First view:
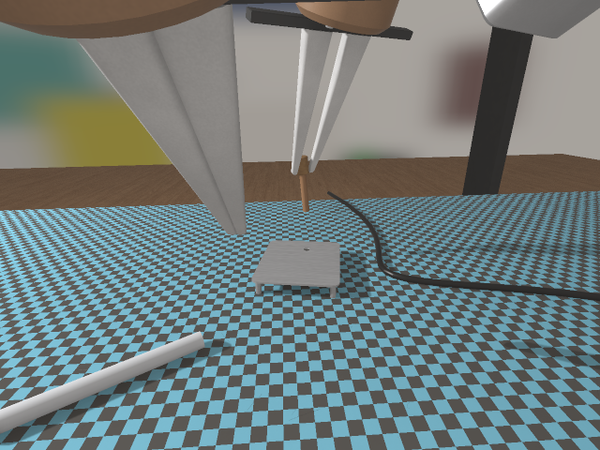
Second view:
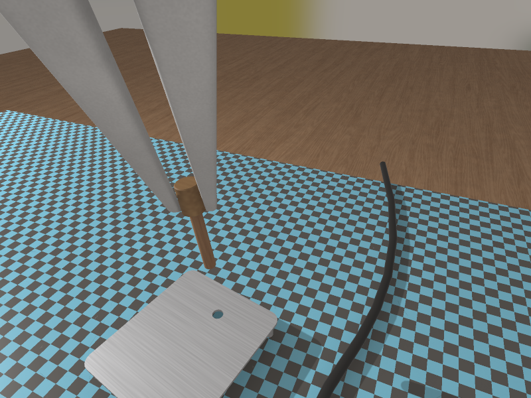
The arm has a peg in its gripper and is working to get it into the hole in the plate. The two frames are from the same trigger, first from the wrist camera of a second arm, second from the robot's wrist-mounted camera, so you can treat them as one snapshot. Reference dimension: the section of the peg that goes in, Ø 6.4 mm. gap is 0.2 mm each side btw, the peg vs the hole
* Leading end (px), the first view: (306,210)
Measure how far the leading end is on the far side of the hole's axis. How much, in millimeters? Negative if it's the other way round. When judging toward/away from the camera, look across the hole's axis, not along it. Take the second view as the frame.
0
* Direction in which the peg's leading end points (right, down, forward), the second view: [0.12, 0.82, 0.56]
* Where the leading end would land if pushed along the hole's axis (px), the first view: (306,249)
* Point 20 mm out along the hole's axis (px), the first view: (306,231)
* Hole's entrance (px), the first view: (306,249)
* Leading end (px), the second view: (210,264)
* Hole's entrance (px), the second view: (217,314)
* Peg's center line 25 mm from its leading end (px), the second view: (200,229)
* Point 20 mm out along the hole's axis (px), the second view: (214,291)
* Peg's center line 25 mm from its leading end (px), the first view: (303,186)
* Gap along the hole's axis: 41 mm
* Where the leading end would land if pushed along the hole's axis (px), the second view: (217,313)
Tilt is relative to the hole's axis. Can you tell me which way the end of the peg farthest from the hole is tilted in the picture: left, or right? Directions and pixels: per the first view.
Left
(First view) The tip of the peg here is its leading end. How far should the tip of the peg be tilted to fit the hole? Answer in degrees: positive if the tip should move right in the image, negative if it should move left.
-5°
